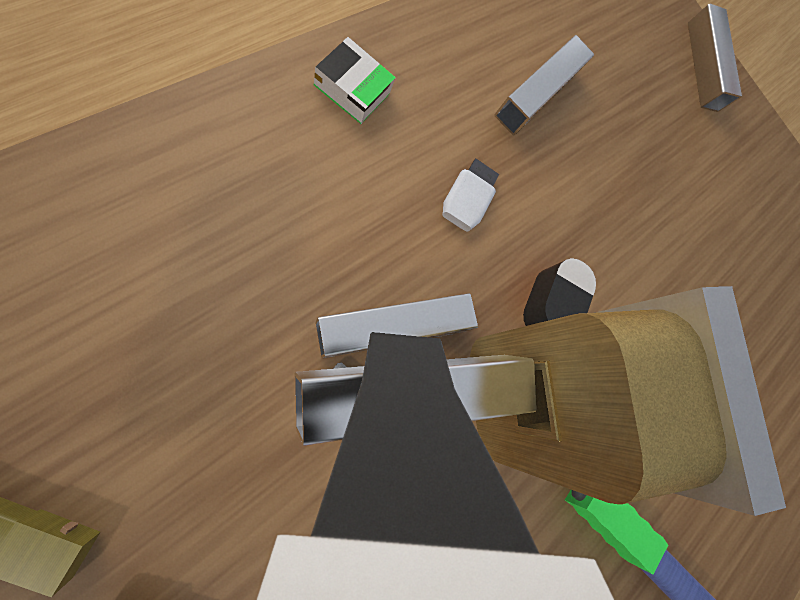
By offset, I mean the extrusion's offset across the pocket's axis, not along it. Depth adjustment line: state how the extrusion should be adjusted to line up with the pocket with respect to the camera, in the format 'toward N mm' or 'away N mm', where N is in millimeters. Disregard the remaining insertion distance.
toward 1.0 mm
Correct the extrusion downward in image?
Yes
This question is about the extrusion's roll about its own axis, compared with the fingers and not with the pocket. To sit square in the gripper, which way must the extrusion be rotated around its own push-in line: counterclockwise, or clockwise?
It must be rotated clockwise, by 23 degrees.
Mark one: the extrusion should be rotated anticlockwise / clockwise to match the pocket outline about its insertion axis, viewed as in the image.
anticlockwise
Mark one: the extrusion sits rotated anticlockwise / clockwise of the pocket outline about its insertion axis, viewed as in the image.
clockwise
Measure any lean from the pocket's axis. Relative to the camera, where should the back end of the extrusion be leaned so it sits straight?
Away from the camera
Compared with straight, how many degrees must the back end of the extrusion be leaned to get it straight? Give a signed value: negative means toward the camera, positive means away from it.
+5°
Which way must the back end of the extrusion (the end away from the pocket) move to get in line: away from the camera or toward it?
Away from the camera
